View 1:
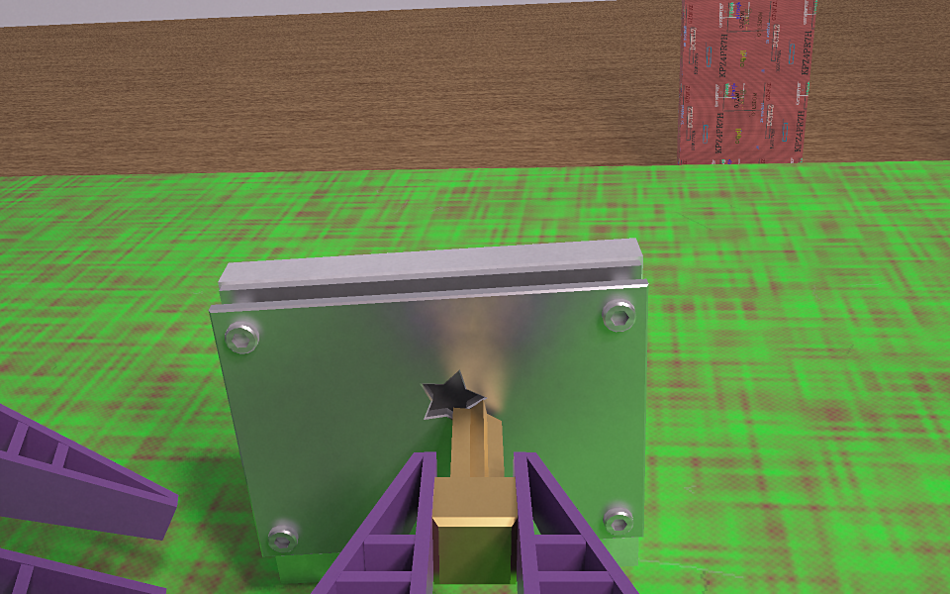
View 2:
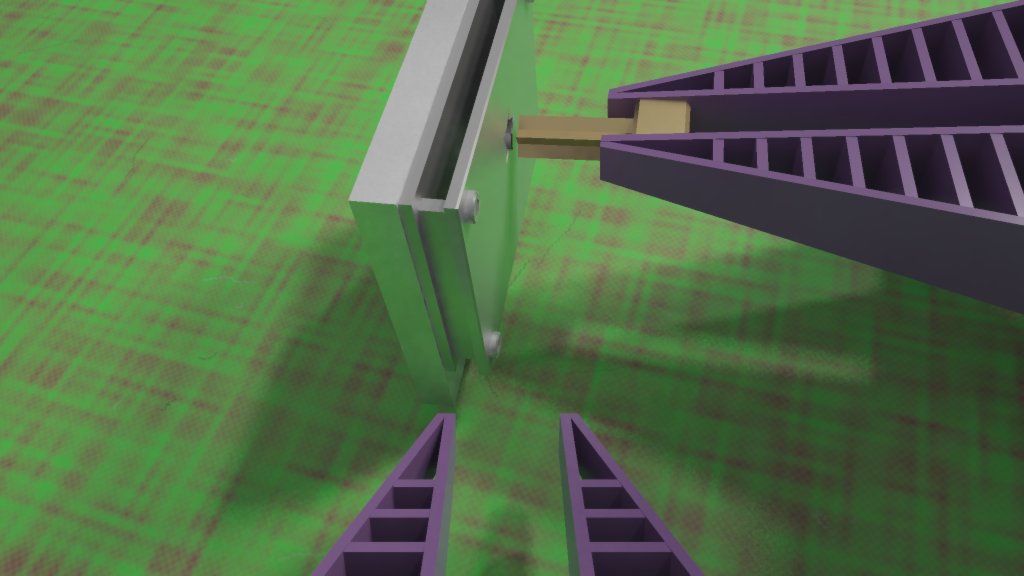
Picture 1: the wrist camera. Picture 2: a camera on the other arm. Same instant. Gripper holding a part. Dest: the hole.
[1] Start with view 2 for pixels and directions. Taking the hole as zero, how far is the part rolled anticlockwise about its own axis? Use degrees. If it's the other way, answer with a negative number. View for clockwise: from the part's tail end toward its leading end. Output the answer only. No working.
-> -4
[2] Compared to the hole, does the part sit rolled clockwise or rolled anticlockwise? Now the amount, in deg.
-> Clockwise, 4 degrees
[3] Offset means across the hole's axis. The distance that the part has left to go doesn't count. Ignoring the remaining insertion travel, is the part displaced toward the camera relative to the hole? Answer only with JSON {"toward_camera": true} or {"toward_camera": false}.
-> {"toward_camera": false}
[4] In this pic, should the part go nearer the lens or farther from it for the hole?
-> Nearer
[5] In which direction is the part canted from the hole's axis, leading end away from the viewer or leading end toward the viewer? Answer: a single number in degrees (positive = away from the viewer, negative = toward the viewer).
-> 1
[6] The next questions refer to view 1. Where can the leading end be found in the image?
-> [475, 421]
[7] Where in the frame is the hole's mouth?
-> [451, 400]
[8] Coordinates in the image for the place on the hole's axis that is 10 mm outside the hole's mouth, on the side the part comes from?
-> [450, 430]
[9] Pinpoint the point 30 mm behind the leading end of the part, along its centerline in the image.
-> [475, 519]
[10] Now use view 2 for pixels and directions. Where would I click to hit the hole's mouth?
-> [509, 135]
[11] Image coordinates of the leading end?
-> [519, 136]
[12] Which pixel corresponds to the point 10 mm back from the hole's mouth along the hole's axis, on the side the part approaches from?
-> [552, 137]
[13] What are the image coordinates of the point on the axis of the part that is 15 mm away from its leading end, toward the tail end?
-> [582, 138]
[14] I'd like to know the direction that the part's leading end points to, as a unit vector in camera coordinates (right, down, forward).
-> [-0.98, -0.07, 0.19]
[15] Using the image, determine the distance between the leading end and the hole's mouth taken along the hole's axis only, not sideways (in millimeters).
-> 1.5 mm
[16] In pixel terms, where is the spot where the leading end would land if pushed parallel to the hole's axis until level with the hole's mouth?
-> [513, 135]
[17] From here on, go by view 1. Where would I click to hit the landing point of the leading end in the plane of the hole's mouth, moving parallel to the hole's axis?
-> [474, 416]
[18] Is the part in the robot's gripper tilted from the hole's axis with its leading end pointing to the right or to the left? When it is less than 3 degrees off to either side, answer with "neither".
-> neither
